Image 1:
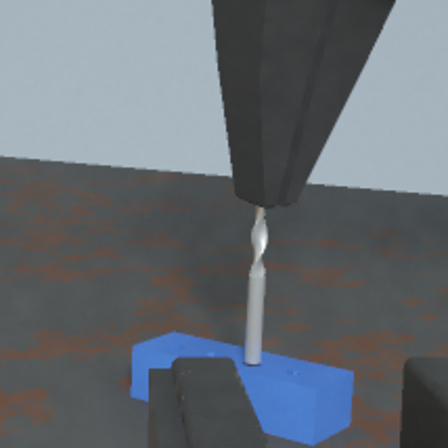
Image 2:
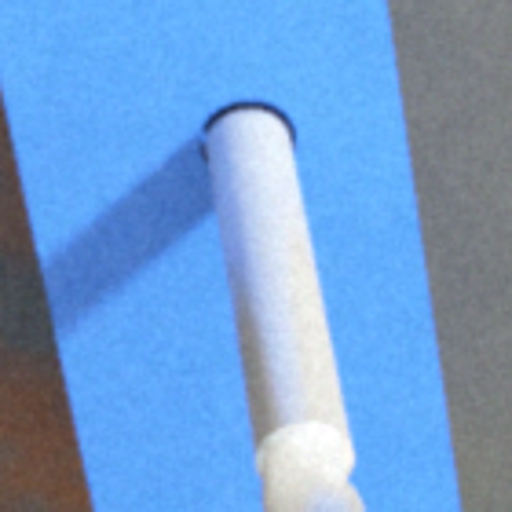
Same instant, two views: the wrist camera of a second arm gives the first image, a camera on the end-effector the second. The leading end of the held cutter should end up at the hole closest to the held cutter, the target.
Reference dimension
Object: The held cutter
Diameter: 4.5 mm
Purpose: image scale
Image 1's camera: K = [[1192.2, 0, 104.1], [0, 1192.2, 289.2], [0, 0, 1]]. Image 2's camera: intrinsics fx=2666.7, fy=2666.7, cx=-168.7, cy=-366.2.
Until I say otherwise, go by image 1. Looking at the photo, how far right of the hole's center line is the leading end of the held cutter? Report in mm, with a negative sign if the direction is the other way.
0.2
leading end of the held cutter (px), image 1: (252, 363)
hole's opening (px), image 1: (251, 363)
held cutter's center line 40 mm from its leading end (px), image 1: (260, 219)
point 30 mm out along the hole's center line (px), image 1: (257, 256)
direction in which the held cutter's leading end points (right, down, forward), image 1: [-0.02, 0.97, 0.23]
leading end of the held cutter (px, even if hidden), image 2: (246, 139)
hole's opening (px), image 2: (247, 140)
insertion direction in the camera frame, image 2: [0.03, -0.42, 0.90]
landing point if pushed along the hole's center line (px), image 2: (246, 138)
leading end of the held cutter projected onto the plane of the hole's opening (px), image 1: (252, 363)

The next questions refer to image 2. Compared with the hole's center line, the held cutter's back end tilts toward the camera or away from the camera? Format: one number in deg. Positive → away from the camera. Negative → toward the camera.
0

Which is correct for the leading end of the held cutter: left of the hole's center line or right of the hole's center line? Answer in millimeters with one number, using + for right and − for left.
0.0
